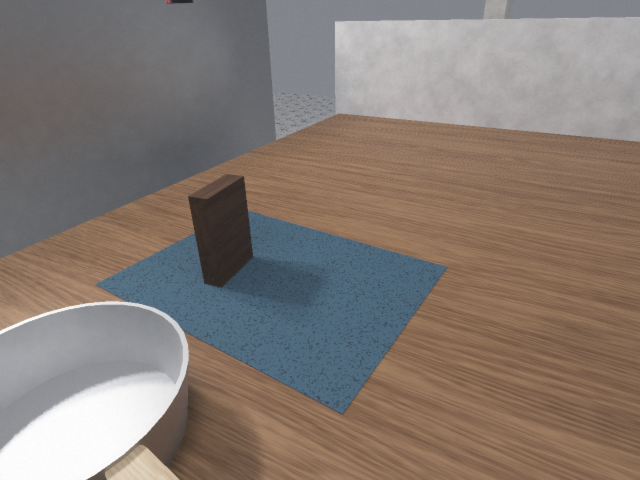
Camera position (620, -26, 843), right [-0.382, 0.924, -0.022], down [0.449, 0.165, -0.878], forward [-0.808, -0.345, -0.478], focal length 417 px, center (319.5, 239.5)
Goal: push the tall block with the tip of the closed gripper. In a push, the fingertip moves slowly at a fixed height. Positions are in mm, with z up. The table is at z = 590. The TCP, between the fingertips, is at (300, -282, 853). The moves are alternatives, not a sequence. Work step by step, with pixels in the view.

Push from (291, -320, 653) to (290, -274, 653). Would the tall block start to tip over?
Center of mass: (224, 230)
Path: (190, 212) to (226, 218)
The push is 63 mm up, and the edge of the base is 11 mm past the center of mass.
Tipping takes table friction over about 0.2, and most tables have more.
Answer: Yes.

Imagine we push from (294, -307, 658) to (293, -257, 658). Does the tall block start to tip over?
Center of mass: (224, 230)
Path: (197, 211) to (237, 218)
The push is 68 mm up, and the edge of the base is 11 mm past the center of mass.
Tipping takes table friction over about 0.2, and most tables have more.
Answer: Yes
